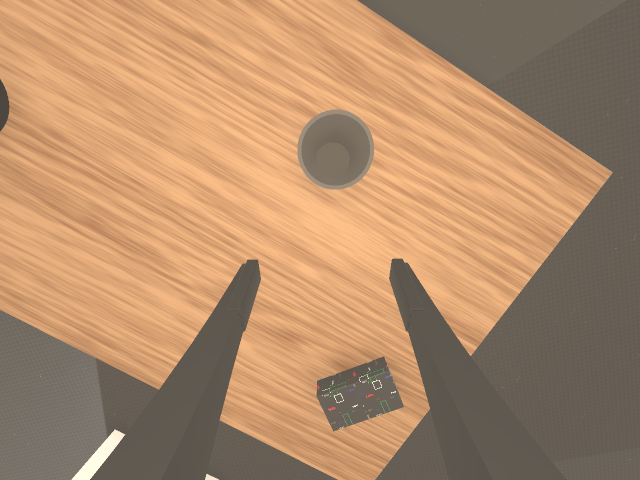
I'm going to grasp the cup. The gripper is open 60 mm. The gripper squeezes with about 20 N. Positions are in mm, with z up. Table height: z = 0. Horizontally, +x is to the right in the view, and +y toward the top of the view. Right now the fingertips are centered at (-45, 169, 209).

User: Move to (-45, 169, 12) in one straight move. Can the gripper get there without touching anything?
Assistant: Yes.

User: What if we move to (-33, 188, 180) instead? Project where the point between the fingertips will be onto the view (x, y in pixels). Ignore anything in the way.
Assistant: (346, 219)

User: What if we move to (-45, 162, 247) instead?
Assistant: (324, 322)

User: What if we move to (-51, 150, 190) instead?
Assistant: (313, 292)

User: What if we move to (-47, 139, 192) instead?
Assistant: (321, 313)
